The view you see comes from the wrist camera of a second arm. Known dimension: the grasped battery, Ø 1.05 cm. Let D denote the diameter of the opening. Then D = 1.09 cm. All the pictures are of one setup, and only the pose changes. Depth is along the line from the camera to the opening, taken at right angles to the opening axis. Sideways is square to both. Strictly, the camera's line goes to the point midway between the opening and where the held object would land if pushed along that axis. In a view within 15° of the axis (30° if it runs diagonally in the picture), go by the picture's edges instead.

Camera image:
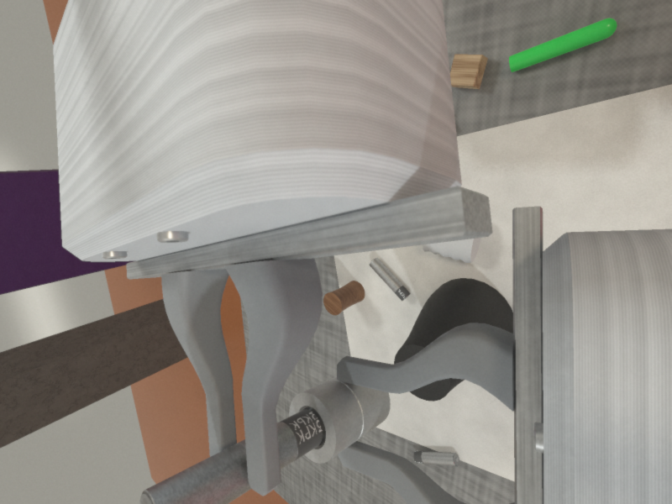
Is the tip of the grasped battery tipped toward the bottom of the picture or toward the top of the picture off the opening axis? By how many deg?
0 deg

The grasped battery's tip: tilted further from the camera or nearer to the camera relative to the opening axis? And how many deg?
0 deg
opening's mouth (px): (310, 427)

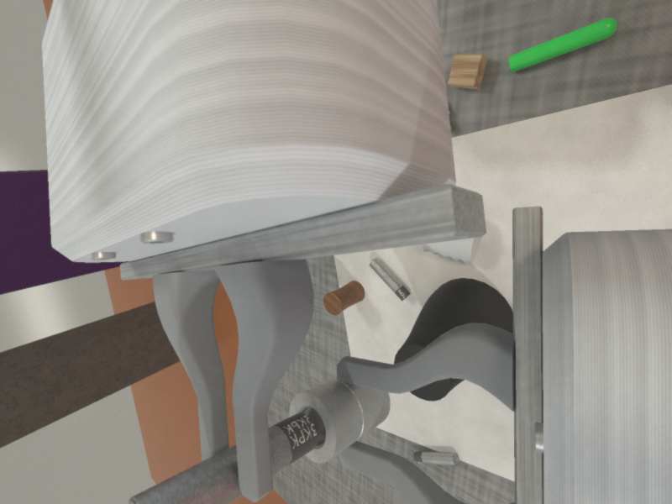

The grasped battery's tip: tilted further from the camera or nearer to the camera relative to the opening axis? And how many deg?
0 deg
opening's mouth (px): (310, 427)

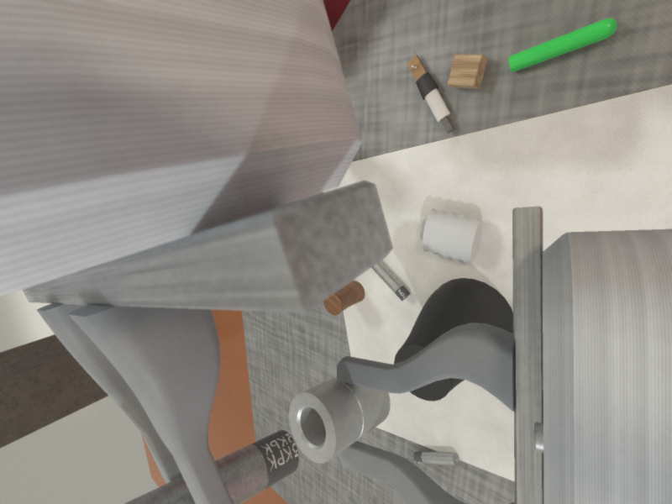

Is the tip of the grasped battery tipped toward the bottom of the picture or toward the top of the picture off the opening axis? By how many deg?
2 deg down

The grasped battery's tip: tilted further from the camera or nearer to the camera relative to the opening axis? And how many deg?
2 deg nearer
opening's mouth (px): (310, 427)

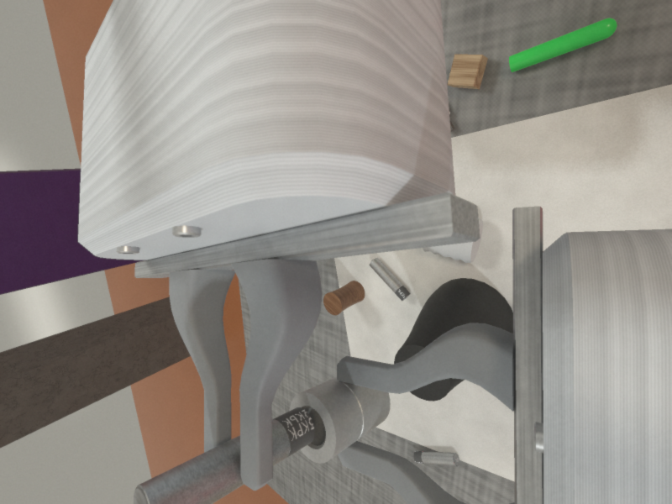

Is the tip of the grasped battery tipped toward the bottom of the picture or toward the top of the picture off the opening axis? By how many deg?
0 deg

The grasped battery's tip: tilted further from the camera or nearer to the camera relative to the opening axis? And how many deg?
0 deg
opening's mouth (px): (310, 427)
